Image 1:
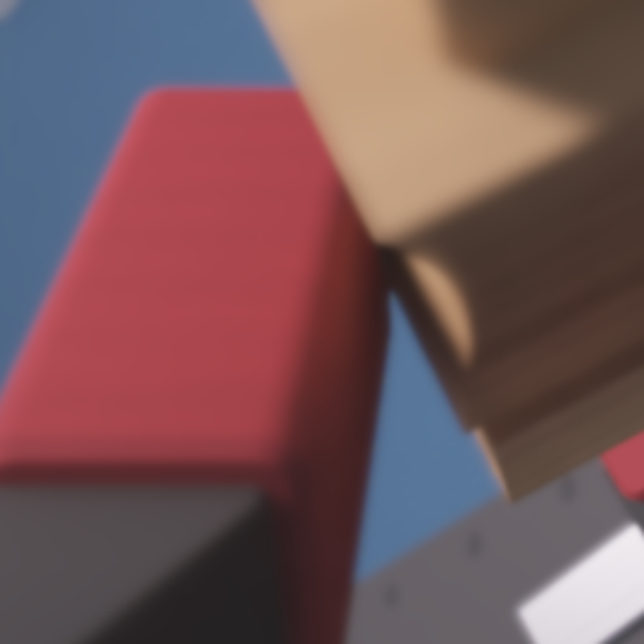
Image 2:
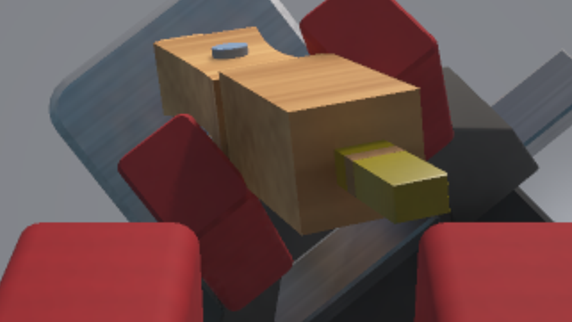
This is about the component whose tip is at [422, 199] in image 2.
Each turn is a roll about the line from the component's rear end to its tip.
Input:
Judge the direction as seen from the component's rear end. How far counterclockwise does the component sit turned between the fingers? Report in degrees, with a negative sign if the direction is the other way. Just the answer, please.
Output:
28

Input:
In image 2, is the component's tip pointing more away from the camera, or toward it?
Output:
toward
